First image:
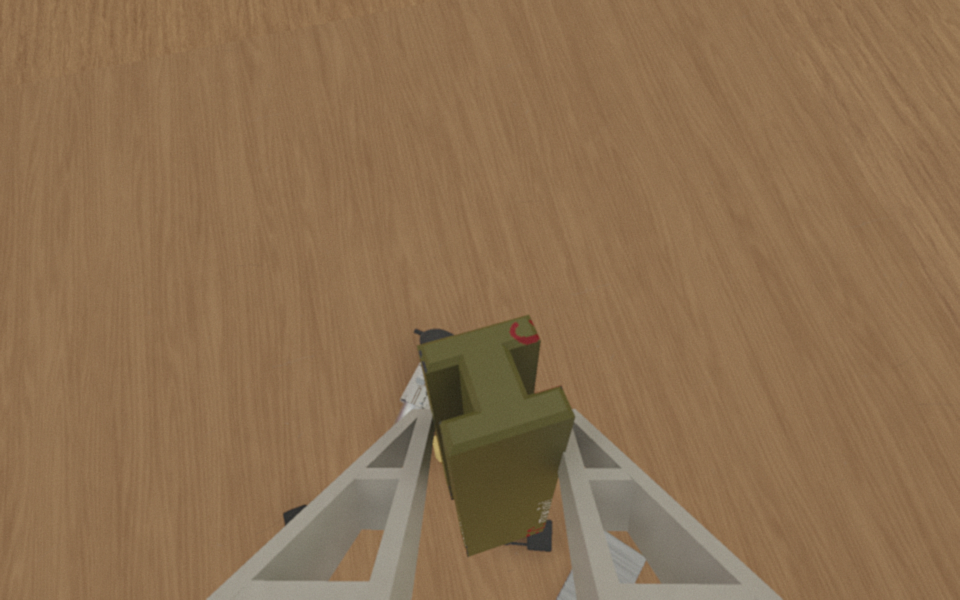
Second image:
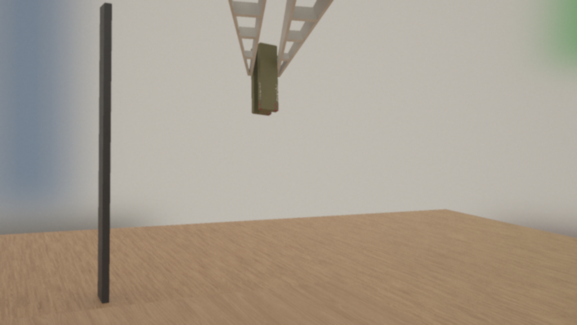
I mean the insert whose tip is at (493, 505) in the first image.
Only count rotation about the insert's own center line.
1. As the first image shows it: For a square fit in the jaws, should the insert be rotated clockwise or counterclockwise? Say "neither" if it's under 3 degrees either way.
Clockwise
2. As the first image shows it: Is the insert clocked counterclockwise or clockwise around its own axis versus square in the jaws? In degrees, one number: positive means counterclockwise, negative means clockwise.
18.3
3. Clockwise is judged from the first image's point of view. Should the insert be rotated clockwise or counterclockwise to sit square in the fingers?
Clockwise
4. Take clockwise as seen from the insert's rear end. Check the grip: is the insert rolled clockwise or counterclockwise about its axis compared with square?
Counterclockwise
